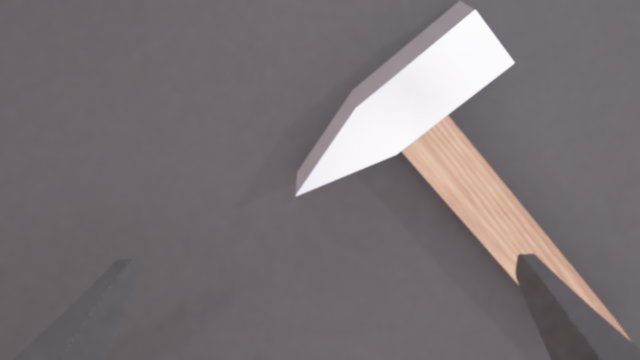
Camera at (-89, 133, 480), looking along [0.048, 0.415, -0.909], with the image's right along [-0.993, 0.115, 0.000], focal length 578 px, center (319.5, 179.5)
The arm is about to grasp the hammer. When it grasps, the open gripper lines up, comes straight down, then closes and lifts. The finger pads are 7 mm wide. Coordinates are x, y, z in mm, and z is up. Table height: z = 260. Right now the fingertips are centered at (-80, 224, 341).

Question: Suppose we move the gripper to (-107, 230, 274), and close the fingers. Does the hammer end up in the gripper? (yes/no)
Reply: no

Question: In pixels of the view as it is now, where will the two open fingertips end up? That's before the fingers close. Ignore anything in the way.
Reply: (255, 180) and (532, 176)
